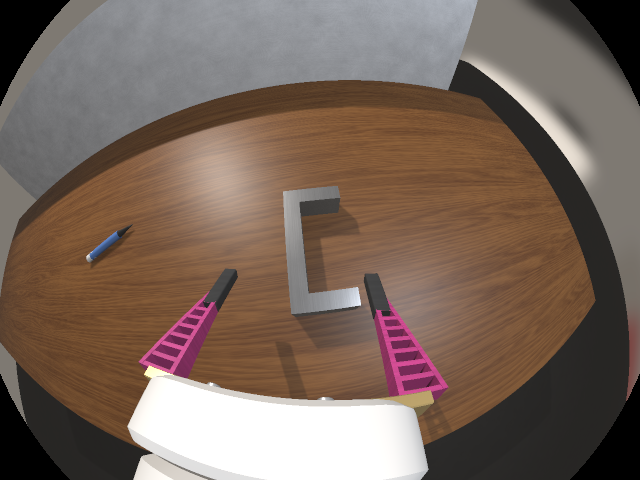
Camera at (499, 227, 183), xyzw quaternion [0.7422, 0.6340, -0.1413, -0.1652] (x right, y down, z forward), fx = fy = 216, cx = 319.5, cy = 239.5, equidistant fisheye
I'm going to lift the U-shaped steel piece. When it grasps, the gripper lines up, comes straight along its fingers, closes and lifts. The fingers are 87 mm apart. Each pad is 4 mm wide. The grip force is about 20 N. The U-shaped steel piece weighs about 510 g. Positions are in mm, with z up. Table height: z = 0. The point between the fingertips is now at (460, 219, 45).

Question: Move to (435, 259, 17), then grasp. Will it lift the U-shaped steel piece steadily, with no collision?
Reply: No.
